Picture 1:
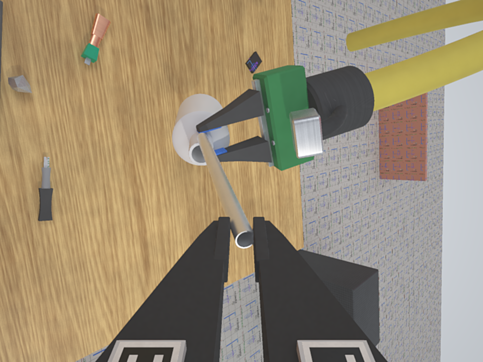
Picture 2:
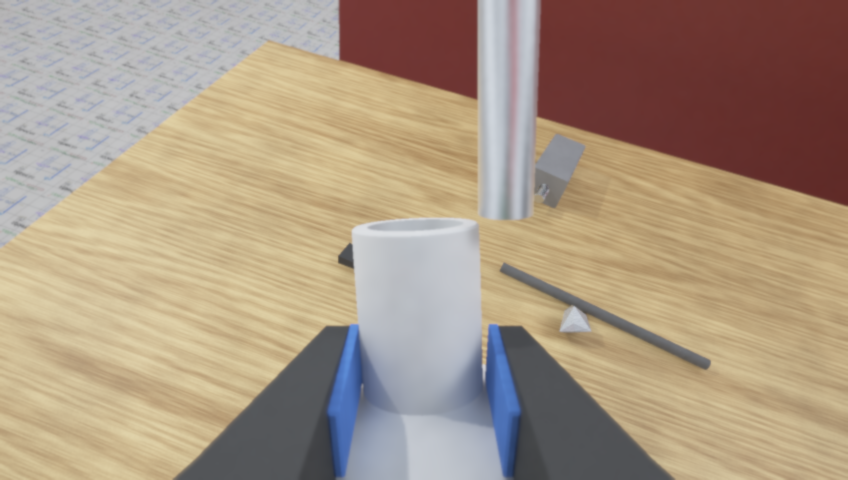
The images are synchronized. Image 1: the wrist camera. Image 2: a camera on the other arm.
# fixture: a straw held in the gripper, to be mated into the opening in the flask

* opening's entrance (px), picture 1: (201, 154)
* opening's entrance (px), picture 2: (415, 224)
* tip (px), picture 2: (505, 213)
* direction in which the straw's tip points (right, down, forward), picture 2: [0.03, 0.96, 0.28]
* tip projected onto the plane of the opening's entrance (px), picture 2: (505, 224)
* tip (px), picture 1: (202, 137)
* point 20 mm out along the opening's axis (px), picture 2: (410, 112)

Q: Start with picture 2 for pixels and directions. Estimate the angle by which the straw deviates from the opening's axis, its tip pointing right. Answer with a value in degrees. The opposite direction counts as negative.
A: -1

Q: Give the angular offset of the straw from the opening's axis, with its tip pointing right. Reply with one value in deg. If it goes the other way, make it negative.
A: -1
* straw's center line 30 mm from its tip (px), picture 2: (508, 21)
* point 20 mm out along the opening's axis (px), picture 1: (201, 162)

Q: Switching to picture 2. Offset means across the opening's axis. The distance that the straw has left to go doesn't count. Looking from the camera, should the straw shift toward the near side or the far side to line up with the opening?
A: Far side
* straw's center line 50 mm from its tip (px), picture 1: (210, 157)
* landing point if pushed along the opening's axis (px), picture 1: (202, 137)

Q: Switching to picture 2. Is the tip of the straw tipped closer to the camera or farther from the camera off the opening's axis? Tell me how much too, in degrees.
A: farther, 7°

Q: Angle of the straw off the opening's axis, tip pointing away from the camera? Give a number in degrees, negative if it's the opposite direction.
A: 7
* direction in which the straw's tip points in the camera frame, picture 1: [-0.24, -0.41, 0.88]

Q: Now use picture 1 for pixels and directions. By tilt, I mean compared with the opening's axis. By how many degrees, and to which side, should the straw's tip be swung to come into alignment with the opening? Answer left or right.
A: 7 degrees, right
